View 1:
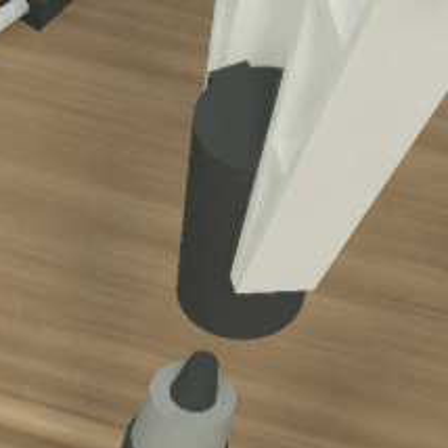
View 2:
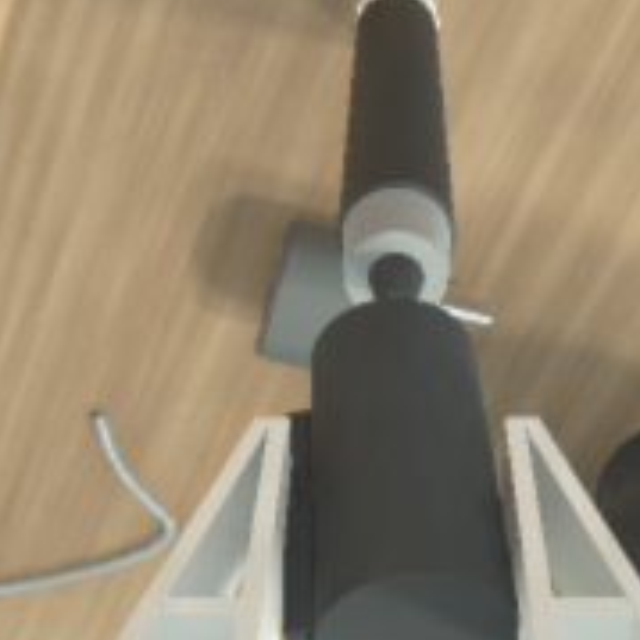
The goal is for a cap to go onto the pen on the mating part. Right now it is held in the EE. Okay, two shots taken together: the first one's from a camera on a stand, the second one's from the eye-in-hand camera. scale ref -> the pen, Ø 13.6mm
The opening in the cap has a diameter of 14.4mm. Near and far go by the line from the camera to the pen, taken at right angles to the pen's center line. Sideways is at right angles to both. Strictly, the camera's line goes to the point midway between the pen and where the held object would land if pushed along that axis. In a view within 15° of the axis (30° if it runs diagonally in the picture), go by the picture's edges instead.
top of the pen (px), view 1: [203, 361]
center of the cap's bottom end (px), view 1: [240, 290]
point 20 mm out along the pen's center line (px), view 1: [234, 267]
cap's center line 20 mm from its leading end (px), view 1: [252, 198]
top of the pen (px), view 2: [396, 308]
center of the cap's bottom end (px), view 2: [392, 360]
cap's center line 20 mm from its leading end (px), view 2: [405, 502]
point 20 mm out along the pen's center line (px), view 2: [396, 404]
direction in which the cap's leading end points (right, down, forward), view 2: [-0.06, -0.57, 0.82]
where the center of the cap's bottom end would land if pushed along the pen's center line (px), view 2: [393, 292]
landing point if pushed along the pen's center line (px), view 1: [217, 359]

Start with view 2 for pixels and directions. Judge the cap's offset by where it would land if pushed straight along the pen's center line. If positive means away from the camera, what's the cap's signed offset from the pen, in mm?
-2.0 mm

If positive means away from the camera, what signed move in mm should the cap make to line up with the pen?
+2.0 mm

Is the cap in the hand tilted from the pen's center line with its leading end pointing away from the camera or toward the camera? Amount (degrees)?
toward, 9°

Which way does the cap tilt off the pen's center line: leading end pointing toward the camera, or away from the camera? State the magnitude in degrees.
toward, 9°

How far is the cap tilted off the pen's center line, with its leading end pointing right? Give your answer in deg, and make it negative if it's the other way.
-4
